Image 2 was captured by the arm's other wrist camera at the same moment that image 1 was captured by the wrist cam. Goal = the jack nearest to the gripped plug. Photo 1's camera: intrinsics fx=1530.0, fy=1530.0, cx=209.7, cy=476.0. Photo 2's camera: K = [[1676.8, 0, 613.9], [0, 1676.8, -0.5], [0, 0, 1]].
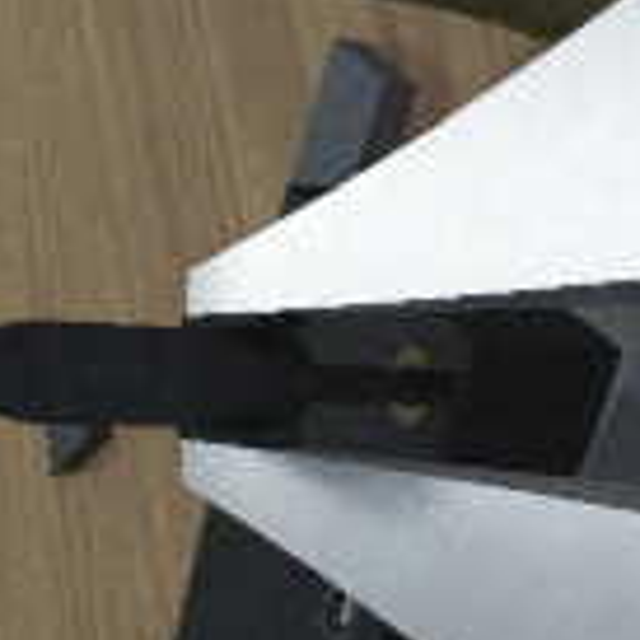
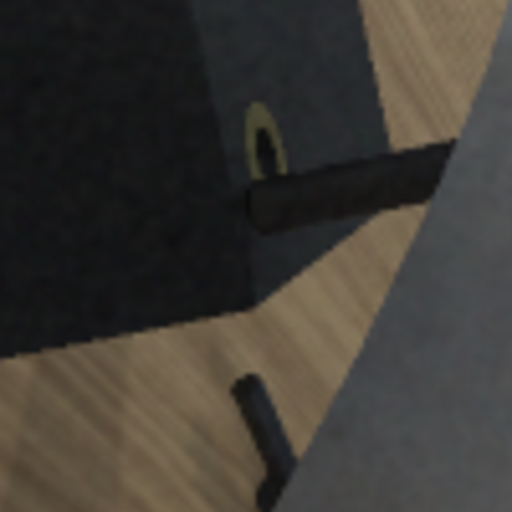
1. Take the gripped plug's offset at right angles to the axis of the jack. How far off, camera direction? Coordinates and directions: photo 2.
5.8 mm too close to the camera.

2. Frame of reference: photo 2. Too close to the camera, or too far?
Too close.

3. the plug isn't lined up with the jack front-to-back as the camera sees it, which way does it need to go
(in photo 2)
back, away from the camera

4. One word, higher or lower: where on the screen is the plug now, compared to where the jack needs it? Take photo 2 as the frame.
lower

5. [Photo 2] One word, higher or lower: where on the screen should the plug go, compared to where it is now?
higher
